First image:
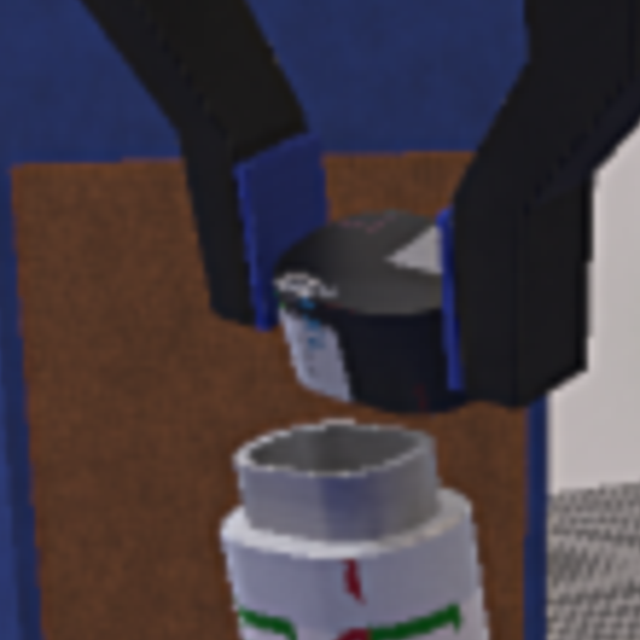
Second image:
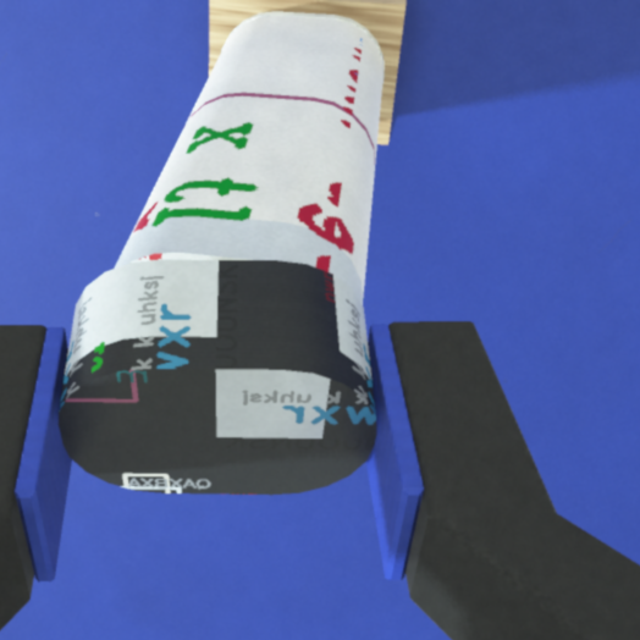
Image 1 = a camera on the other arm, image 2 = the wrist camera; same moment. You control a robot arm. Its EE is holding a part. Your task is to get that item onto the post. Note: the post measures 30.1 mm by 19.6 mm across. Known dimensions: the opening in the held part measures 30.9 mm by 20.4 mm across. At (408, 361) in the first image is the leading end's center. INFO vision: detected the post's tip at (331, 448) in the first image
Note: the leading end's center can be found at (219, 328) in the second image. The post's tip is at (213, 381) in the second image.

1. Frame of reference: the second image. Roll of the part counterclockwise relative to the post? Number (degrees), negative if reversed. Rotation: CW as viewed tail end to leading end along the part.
0

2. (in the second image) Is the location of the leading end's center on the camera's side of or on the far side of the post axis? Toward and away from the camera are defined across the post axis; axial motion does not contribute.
camera's side

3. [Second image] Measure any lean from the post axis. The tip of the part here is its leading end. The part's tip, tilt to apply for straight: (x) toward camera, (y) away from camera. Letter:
y

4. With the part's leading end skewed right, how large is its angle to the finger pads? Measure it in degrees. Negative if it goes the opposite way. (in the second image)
1
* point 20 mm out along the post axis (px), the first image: (307, 304)
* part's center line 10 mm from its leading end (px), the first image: (394, 297)
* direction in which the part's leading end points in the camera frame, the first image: [0.23, 0.72, 0.66]
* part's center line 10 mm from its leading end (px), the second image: (217, 396)
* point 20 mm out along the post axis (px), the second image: (182, 488)
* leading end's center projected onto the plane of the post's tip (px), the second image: (230, 291)
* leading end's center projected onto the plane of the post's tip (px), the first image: (416, 416)

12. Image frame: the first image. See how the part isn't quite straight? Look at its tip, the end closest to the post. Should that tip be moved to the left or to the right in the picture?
Left

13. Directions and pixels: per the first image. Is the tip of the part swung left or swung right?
It's swung right.
